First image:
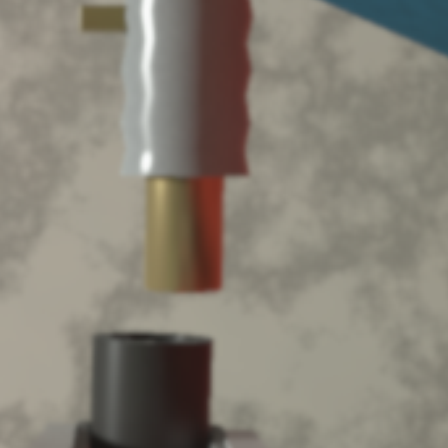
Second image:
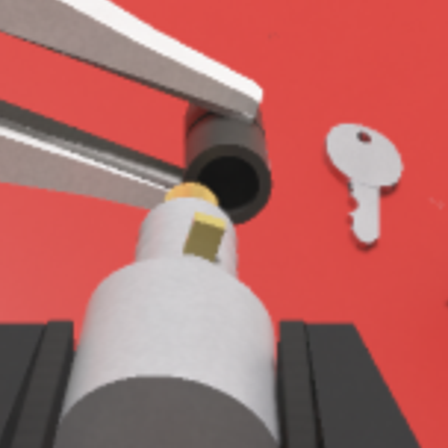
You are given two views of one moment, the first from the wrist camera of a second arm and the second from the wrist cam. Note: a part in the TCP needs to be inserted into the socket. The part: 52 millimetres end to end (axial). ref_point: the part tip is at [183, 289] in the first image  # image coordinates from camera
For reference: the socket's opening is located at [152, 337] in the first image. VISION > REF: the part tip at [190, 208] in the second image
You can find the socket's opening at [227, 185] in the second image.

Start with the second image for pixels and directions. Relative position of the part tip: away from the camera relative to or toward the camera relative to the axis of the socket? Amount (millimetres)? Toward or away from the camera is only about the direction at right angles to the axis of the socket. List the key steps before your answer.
The second image: tip at [190, 208], socket at [227, 185]
The first image: tip at [183, 289], socket at [152, 337]
Let g be the gap along the axis, d the offset away from the second image's camera, and s the offset to the right in the second image
s ≈ -4.8 mm
In the second image it looks 2.5 mm out along the axis: 0.4 g + 0.91 d + 0.03 s = 2.5
In the first image it looks 4.3 mm out along the axis: 1.0 g + 0.03 d + 0.08 s = 4.3
Solving: g = 4.7 mm, d = 0.9 mm
=> away, 0.9 mm

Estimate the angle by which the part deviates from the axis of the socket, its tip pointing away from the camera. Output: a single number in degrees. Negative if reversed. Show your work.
Tip at [190, 208]
30 mm back along its center line: [179, 330]
If it were straight, that would be at [189, 339]
The difference has a component of 8.9 px toward the camera
At about 9.12 px/mm, that's 8.9 / 9.12 = 1.0 mm
Its tail end leans asin(1.0 / 30) = 2° that way, so its tip points away from the camera
=> 2

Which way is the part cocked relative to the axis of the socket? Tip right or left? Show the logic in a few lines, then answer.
Tip at [190, 208]
30 mm back along its center line: [179, 330]
If it were straight, that would be at [189, 339]
The difference has a component of 9.0 px left
At about 10.19 px/mm, that's 9.0 / 10.19 = 0.9 mm
Its tail end leans asin(0.9 / 30) = 2° that way, so its tip points right
=> right
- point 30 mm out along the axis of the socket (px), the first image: [163, 6]
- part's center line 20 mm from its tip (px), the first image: [186, 60]
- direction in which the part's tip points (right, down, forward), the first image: [-0.01, 0.99, 0.12]
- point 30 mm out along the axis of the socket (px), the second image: [235, 305]
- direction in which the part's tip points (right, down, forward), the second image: [-0.01, -0.22, 0.97]
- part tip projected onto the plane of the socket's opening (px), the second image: [190, 192]
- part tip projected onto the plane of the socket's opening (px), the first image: [181, 342]

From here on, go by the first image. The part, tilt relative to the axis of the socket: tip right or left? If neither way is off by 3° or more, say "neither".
neither

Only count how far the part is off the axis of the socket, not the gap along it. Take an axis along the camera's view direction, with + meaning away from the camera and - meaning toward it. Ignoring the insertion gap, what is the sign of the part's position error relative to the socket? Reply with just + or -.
-

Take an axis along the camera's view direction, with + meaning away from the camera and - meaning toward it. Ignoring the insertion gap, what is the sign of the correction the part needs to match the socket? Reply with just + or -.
+

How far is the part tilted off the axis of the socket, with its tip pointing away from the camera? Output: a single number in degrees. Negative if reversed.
2

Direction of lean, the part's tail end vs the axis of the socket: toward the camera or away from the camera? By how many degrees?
toward, 2°
